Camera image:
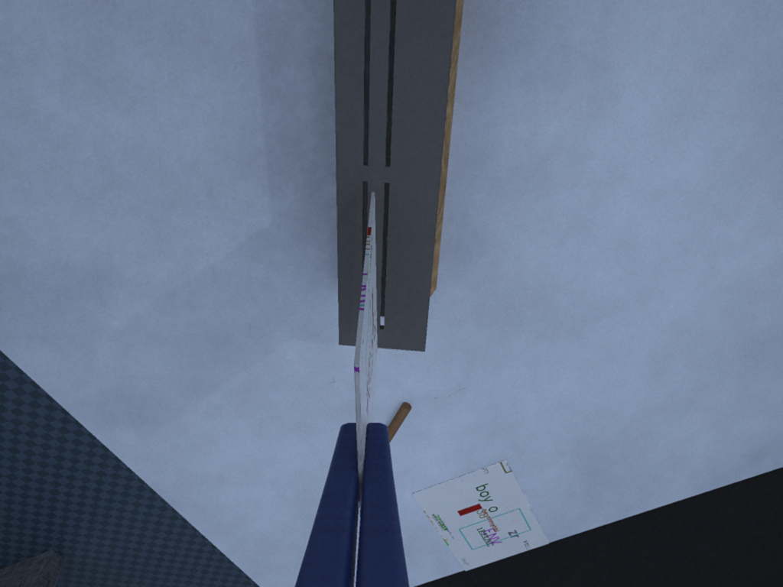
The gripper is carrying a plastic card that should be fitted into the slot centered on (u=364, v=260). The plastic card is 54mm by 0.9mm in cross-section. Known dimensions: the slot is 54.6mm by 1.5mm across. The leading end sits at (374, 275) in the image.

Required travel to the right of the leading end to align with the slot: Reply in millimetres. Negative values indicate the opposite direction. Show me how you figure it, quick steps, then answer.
Leading end at (374, 275), slot at (364, 260)
Gap along the axis ≈ 8.5 mm
Pushed straight in, it lands at (377, 261)
Its miss has a component of 13.0 px to the right
Scale that way ≈ 3.12 px/mm
Offset = 13.0 / 3.12 = 4.2 mm
Answer: -4.2

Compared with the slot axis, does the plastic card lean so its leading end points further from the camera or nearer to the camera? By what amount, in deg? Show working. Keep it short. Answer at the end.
If it were straight, the plastic card would be seen about 33° from end-on
It's seen about 27° from end-on
Its rear end leans 33 - 27 = 6° nearer to the camera, so its leading end points further from the camera
Answer: further, 6 degrees

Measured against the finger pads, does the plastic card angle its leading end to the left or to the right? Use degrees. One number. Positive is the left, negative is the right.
0

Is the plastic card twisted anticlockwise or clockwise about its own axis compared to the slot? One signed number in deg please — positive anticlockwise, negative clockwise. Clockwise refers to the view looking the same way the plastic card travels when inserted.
+3

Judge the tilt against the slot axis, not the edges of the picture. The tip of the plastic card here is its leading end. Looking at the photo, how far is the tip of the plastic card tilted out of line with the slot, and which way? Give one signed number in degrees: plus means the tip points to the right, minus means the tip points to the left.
-3°

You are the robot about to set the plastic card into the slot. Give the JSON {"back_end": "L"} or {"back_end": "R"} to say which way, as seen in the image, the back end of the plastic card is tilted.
{"back_end": "R"}
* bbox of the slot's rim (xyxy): [361, 183, 367, 326]
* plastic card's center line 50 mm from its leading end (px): (368, 370)
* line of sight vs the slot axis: 32 degrees
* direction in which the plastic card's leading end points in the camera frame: [0.00, -0.48, 0.88]
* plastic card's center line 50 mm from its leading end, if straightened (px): (353, 386)
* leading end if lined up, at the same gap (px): (361, 274)
